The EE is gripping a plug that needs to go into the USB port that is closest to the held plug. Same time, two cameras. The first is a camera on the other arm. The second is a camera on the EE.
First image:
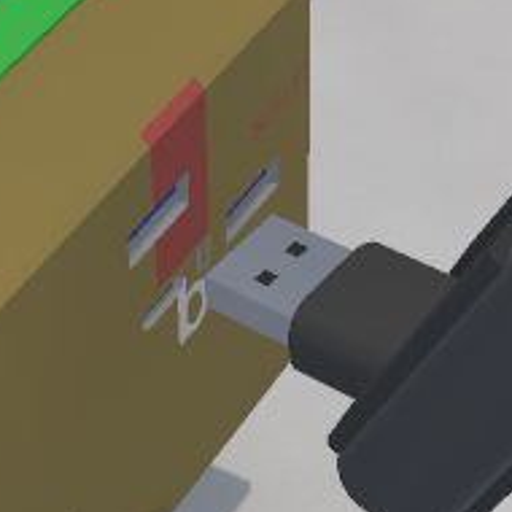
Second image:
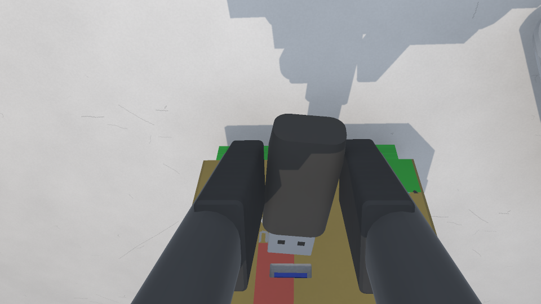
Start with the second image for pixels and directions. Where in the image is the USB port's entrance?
(290, 270)

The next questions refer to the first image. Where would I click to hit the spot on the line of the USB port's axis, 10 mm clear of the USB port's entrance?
(240, 251)

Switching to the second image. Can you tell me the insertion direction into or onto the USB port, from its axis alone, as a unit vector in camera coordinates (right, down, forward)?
[0.06, 0.74, 0.67]

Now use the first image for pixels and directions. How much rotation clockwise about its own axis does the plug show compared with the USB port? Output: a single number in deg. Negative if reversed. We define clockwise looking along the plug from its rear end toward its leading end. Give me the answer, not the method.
0

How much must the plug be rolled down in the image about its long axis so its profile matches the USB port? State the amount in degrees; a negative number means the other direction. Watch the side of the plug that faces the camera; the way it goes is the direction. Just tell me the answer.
0

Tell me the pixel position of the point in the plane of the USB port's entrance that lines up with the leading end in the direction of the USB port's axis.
(160, 228)

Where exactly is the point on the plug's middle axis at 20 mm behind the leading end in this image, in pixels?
(397, 334)

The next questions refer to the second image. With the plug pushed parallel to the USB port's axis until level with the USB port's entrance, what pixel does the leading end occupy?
(290, 266)

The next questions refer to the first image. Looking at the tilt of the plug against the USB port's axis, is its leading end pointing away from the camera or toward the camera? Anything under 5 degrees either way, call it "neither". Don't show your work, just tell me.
away

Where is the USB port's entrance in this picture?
(159, 220)

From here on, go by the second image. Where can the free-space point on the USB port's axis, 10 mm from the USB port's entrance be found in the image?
(289, 250)

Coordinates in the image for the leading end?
(289, 247)

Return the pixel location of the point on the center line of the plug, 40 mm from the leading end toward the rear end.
(307, 142)

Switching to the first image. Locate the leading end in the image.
(238, 258)

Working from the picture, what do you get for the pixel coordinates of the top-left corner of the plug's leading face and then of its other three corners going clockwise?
(202, 274), (271, 211), (273, 243), (204, 306)

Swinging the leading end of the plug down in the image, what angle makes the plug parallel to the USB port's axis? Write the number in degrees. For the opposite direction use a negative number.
+4

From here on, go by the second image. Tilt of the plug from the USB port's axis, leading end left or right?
left

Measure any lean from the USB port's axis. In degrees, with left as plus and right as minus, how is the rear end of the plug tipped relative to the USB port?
-7°

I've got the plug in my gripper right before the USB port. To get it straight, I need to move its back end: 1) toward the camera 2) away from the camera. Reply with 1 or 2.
2

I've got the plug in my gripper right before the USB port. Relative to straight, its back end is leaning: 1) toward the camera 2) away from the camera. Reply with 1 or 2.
1
